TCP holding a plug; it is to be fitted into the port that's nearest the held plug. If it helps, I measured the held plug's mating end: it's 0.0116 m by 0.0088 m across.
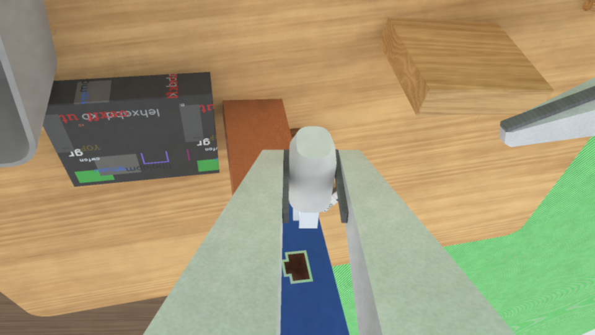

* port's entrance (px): (298, 266)
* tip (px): (307, 215)
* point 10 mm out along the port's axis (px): (302, 254)
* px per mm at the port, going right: 2.4
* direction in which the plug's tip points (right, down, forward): [-0.02, 0.62, 0.78]
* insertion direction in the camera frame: [-0.13, 0.64, 0.76]
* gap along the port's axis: 30.2 mm
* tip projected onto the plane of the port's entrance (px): (296, 254)

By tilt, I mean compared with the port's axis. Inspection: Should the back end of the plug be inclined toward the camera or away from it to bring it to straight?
The back end should be inclined 3° away from the camera.

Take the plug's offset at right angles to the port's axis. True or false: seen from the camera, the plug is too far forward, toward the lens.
False

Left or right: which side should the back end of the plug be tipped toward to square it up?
Right

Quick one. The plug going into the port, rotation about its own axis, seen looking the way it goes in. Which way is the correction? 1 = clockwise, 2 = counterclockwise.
2

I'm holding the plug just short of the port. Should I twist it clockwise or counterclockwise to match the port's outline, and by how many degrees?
Counterclockwise, 10 degrees.
